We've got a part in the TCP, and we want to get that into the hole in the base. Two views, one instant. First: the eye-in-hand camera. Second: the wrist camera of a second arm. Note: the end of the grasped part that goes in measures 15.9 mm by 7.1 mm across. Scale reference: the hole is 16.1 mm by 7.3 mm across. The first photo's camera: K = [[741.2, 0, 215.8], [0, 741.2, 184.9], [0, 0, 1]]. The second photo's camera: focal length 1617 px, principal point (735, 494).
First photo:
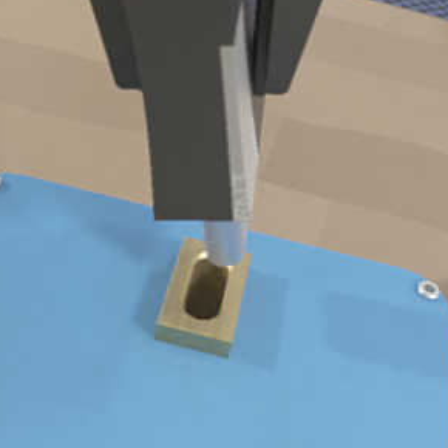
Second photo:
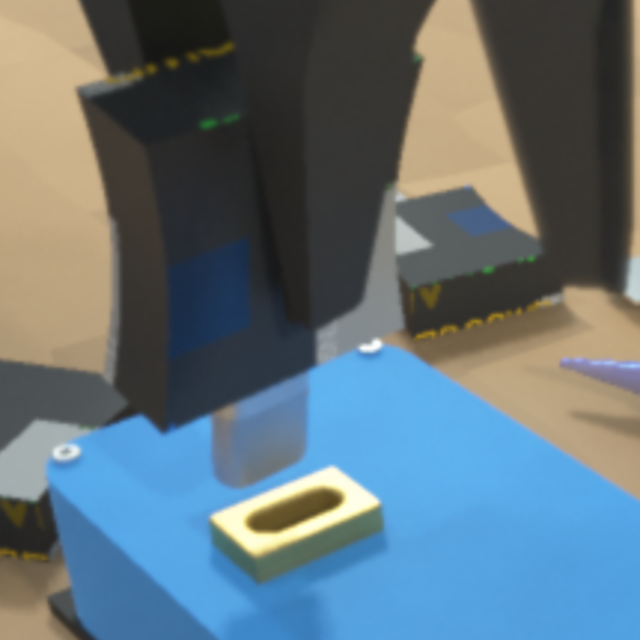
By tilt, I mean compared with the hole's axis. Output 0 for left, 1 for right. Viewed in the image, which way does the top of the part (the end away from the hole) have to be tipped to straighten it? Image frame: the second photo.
0
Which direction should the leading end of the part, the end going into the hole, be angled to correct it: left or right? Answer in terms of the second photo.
right
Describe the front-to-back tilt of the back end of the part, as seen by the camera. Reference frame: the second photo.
Leaning toward the camera
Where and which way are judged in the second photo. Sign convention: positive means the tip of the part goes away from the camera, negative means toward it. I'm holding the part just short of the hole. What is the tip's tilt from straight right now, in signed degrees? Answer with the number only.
13
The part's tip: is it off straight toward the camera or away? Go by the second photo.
Away, by 13°.
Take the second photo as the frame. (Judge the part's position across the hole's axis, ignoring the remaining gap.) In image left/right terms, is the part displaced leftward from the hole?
Yes
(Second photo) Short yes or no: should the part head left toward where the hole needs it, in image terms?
No
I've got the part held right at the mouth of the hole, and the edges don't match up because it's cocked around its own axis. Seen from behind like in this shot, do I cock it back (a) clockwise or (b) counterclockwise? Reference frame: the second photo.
a
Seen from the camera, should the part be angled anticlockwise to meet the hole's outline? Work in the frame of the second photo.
No
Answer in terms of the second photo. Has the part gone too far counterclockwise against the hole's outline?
Yes
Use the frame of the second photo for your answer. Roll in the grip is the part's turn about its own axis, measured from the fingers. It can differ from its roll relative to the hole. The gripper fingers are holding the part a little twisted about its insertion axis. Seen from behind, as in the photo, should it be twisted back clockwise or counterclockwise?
Counterclockwise
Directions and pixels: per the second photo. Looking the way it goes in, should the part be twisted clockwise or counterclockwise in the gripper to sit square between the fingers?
It should be twisted counterclockwise in the gripper.
